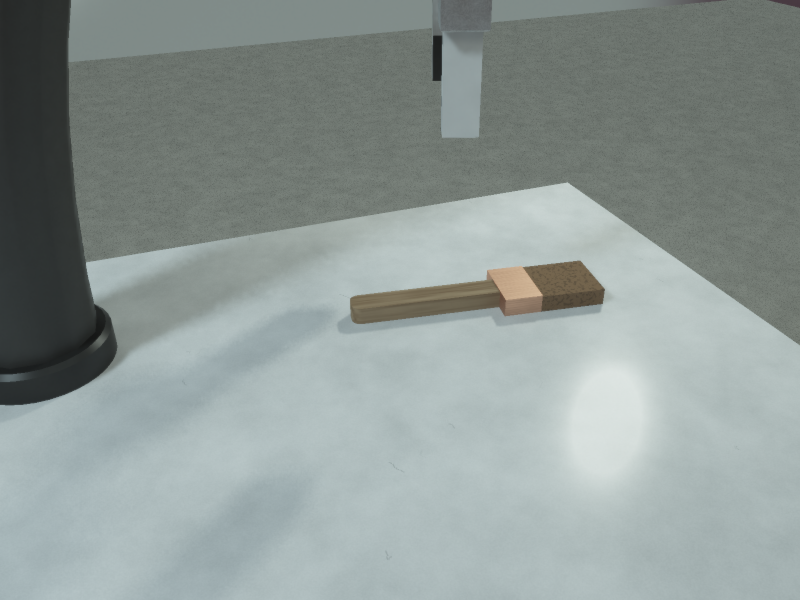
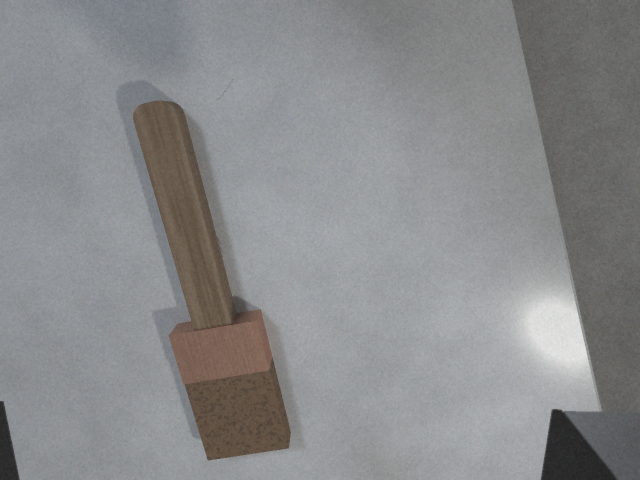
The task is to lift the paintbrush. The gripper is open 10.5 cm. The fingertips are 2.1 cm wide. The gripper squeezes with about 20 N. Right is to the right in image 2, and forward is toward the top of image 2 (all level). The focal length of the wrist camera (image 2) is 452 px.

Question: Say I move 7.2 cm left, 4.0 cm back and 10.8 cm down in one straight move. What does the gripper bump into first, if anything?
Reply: Nothing
